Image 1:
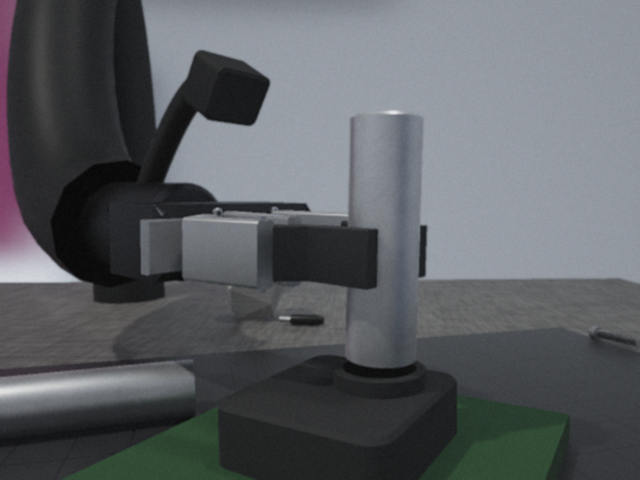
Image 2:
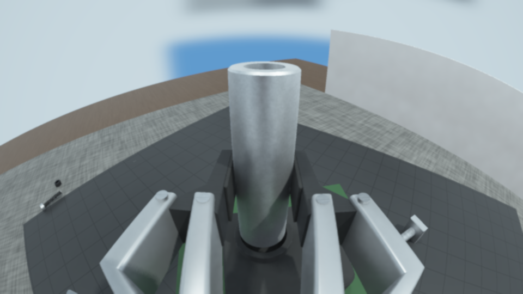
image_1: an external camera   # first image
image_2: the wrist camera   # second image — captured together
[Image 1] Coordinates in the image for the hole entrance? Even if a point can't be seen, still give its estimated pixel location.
(379,366)
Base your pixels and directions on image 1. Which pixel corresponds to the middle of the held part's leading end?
(380,356)
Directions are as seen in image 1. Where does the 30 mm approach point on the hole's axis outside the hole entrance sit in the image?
(378,287)
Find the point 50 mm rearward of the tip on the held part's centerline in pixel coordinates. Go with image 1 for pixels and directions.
(383,222)
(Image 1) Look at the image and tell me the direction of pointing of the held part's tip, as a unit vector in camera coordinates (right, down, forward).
[-0.01, 1.00, 0.09]
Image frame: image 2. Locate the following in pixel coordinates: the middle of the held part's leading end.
(262,228)
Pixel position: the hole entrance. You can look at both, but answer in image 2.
(263,232)
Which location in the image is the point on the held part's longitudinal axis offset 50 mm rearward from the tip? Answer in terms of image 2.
(263,156)
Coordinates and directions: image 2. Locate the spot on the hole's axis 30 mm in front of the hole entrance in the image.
(263,198)
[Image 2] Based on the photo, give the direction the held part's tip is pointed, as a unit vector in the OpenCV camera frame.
[-0.01, 0.86, 0.51]
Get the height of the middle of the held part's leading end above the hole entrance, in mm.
3.9 mm
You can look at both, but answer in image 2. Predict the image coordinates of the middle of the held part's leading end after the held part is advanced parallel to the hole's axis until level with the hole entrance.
(262,232)
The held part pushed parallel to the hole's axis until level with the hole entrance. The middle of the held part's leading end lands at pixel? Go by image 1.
(380,366)
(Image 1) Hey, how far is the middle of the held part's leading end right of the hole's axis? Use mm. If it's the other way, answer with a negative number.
0.5
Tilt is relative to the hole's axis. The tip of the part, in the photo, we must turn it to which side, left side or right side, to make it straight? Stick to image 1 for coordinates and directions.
right
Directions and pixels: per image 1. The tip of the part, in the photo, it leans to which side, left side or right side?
left
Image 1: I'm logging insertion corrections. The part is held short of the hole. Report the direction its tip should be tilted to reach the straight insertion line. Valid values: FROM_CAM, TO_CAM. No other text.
TO_CAM
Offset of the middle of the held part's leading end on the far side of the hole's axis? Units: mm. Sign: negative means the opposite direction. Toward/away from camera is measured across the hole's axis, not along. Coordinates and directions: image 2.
0.1
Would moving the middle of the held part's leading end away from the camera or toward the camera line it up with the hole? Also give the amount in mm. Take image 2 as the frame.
Toward, 0.1 mm
